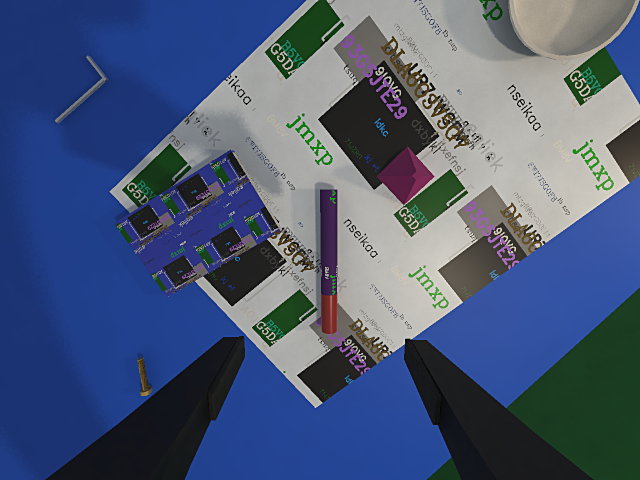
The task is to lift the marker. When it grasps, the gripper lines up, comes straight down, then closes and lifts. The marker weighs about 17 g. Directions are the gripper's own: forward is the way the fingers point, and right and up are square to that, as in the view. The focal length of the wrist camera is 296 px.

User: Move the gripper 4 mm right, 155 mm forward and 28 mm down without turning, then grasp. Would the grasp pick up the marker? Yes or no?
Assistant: Yes

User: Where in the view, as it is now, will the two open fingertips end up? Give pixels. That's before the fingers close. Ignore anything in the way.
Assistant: (292, 286) and (365, 286)

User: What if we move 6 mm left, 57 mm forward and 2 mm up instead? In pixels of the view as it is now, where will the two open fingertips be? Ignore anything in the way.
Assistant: (258, 294) and (371, 295)

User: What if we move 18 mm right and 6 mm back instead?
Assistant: (282, 354) and (449, 356)
